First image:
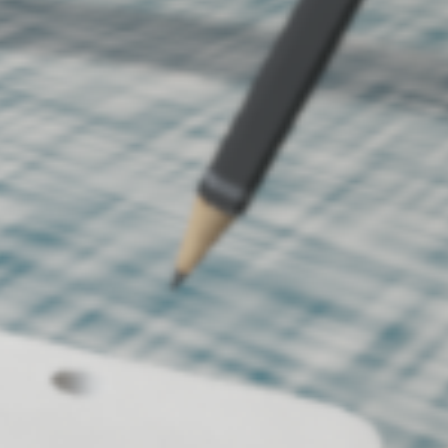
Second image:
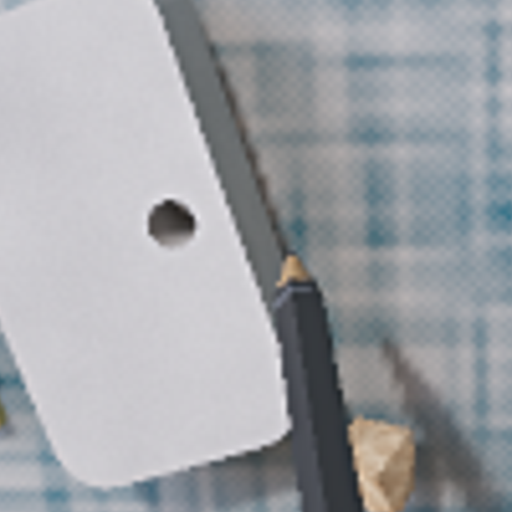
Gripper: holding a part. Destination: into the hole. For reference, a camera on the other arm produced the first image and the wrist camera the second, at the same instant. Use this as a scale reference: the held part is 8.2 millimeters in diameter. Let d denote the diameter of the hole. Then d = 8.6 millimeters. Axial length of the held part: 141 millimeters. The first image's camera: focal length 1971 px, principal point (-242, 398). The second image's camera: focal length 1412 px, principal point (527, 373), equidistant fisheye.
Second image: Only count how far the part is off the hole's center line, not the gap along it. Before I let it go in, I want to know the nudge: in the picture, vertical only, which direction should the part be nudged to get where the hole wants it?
Up

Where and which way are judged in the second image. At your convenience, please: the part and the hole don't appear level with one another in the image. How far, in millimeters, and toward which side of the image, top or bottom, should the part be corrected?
Toward the top, 3 mm

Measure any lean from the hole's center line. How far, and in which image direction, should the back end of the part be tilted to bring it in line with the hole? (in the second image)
12.4° to the left

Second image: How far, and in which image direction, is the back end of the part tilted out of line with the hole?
12.4° to the right

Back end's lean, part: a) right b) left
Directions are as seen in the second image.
a

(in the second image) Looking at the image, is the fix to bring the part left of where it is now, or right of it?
The fix is to bring it left.

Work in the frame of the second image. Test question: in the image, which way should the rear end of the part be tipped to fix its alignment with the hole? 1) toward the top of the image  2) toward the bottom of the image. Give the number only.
1
